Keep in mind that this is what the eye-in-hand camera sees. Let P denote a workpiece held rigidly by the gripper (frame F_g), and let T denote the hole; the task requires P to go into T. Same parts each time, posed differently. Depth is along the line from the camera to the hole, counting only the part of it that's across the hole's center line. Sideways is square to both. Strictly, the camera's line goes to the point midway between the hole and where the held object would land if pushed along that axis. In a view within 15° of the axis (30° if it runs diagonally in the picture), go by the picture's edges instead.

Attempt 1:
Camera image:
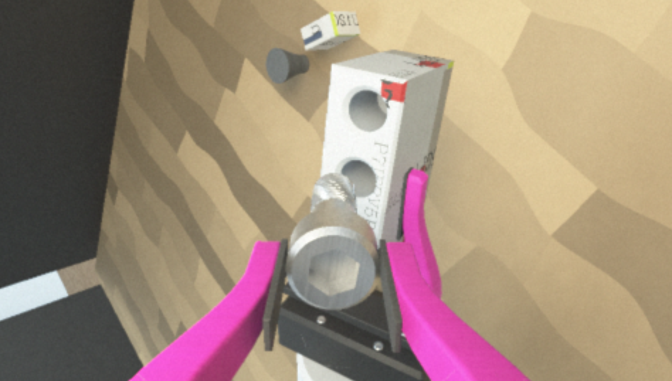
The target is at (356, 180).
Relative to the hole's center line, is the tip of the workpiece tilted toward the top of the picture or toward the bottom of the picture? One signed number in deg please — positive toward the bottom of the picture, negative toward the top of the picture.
-17.2

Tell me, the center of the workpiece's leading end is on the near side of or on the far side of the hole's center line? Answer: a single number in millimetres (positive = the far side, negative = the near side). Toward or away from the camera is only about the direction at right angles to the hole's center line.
-1.2

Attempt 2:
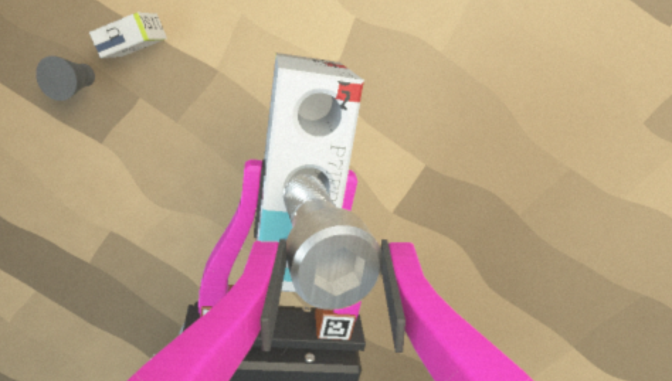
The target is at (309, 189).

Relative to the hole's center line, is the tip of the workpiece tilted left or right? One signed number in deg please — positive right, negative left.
-5.3

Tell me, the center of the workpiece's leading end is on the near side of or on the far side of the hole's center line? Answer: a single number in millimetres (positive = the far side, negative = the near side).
-1.4

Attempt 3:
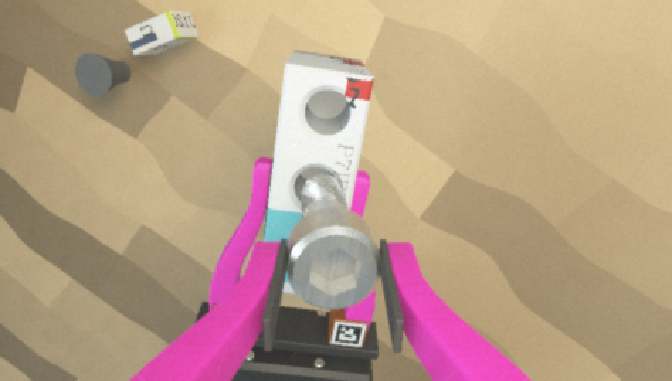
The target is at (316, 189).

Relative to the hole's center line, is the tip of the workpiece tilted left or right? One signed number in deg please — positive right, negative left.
-3.3

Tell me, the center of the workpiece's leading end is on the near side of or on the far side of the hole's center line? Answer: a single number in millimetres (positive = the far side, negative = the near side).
1.0

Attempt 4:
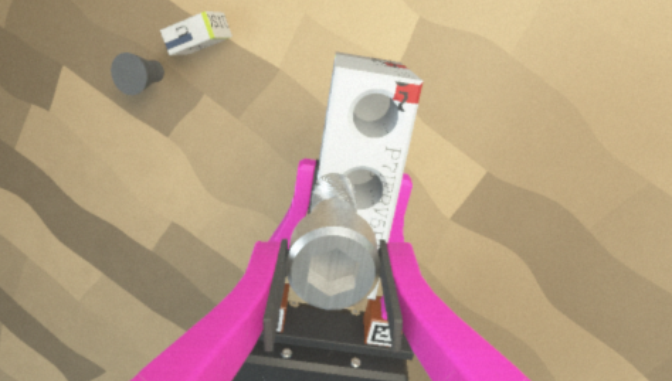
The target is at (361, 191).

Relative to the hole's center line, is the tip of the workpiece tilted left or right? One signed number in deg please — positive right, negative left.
0.0

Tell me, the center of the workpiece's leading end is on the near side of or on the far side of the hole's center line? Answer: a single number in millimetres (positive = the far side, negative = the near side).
-1.4
